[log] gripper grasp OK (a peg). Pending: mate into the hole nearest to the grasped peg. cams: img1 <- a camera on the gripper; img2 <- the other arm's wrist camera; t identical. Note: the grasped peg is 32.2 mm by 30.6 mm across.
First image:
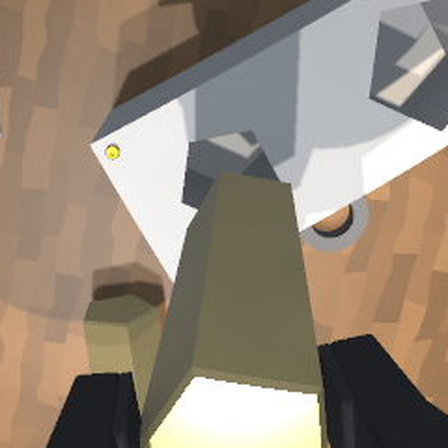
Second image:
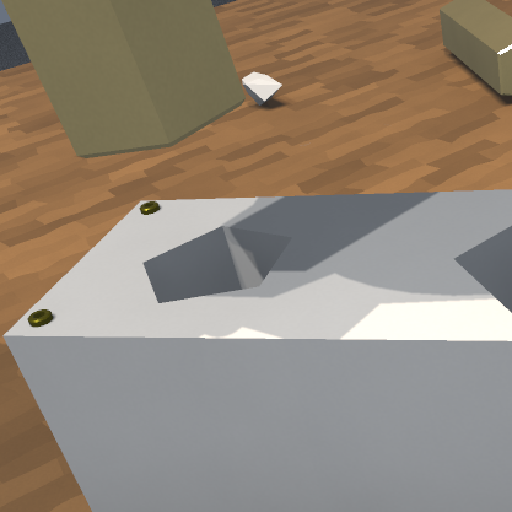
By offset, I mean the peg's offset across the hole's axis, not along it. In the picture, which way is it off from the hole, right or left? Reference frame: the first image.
right
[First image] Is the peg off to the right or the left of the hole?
It's off to the right.
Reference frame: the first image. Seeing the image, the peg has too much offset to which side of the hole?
The right
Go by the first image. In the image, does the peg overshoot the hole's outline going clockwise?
Yes.
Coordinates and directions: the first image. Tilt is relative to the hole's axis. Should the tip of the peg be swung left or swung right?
It should be swung left.
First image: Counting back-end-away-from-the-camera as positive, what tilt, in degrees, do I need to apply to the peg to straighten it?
-2 degrees
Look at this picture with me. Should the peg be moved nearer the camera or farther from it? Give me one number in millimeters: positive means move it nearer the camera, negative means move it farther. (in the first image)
+4.6 mm
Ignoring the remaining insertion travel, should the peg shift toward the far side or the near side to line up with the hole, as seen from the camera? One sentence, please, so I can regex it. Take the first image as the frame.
It should shift toward the near side.
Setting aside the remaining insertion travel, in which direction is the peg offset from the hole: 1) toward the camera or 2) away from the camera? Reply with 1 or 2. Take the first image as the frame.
2
